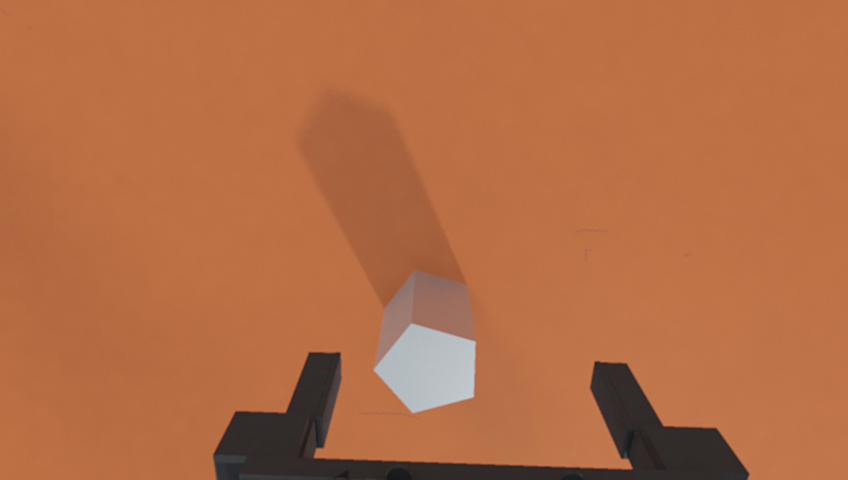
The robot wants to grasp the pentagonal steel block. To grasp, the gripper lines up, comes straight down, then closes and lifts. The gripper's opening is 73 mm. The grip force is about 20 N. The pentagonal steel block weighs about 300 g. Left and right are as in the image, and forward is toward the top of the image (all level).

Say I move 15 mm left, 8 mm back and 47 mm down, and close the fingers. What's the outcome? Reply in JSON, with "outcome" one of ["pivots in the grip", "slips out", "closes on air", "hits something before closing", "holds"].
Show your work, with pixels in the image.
Open fingertips: (323, 309) and (514, 316)
Their height above the table: 20 mm
Way in: clear.
The fingers overlap it by 23 mm from their tips.
Width at the pads: 29 mm
Once gripped, the pads press on it about 20° from head-on.
Weight: about 300 g
Center of mass: (429, 336), 10 mm horizontally from the middle of where it's gripped
The pads can hold that.
Answer: {"outcome": "holds"}

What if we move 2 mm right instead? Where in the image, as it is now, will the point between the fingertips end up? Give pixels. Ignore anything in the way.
(473, 369)

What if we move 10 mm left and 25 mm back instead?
(433, 438)

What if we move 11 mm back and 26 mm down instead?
(461, 351)

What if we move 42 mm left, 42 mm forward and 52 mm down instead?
(343, 182)

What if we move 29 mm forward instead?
(469, 280)

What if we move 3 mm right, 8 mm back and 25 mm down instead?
(470, 345)

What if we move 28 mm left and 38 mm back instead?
(376, 469)

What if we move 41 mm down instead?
(459, 303)
